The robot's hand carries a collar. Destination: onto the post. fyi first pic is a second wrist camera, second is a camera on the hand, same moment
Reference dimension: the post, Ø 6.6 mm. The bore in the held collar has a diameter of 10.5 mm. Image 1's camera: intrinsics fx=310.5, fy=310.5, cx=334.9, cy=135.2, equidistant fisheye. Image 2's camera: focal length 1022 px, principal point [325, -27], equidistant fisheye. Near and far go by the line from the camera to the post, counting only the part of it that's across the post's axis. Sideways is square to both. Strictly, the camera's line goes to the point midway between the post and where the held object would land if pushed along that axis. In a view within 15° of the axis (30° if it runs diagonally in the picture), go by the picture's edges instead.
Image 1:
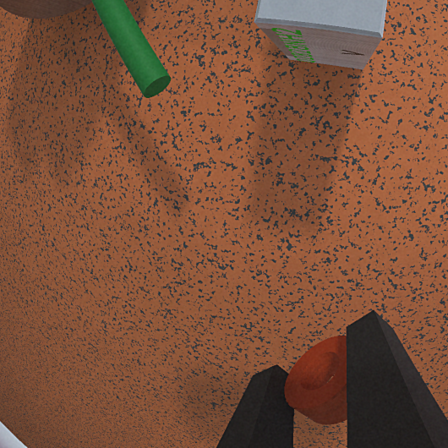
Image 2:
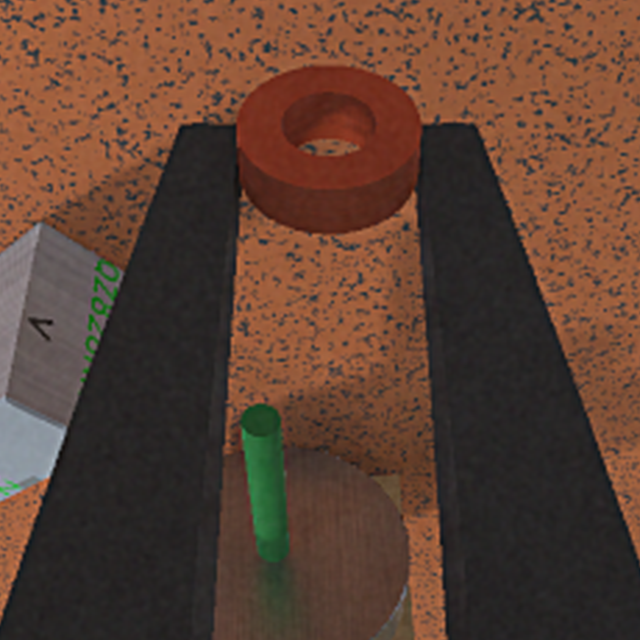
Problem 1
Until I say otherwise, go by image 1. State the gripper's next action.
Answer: Shift the collar 12.5 mm to the right. Then push it straight on.
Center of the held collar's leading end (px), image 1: [319, 370]
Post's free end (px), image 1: [157, 87]
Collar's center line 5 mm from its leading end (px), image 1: [334, 381]
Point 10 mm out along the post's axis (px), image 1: [183, 126]
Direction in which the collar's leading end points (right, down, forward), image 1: [-0.62, -0.79, -0.06]
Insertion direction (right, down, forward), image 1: [-0.62, -0.79, -0.06]
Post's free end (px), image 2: [260, 420]
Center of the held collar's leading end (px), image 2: [328, 170]
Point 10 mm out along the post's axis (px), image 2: [257, 387]
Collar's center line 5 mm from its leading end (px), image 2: [328, 138]
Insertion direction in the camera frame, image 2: [0.00, 0.83, 0.56]
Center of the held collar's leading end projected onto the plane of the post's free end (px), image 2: [327, 452]
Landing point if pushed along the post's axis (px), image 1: [106, 122]
